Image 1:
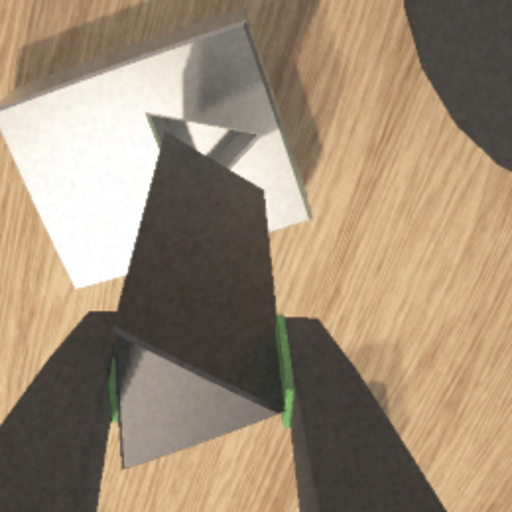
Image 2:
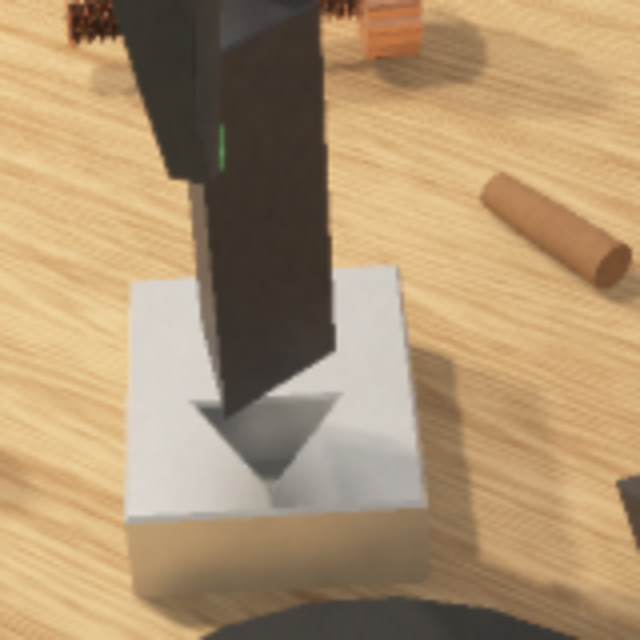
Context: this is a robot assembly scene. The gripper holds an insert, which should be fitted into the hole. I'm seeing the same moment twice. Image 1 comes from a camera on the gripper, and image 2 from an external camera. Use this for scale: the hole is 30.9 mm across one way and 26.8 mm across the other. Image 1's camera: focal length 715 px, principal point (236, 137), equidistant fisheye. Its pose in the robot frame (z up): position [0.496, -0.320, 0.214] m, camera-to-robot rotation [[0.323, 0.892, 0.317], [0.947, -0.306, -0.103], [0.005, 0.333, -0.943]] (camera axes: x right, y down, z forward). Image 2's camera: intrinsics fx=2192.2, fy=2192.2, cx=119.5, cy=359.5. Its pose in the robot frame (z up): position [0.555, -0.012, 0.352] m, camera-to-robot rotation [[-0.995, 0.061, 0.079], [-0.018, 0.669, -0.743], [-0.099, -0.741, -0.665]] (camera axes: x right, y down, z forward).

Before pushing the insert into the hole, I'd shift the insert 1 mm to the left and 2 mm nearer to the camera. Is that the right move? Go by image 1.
No. Twist the insert 21° anticlockwise, as seen from its back end. Then make that move, and slide it straight in.

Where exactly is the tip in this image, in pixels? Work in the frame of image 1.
(197, 186)

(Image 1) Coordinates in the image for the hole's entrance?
(197, 155)

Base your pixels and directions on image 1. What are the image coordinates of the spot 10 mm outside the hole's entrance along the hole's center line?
(196, 168)

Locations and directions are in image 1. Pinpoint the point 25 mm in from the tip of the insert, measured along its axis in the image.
(192, 229)

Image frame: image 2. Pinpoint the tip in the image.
(254, 367)

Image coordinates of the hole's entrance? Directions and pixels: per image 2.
(268, 427)

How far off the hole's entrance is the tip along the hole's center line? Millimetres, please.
18 mm

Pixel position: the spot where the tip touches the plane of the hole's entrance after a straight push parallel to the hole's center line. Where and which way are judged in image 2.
(258, 428)

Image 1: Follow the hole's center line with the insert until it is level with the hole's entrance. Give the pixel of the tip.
(200, 161)

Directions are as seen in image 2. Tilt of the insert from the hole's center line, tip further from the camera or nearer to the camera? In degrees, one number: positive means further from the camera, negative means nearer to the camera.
0
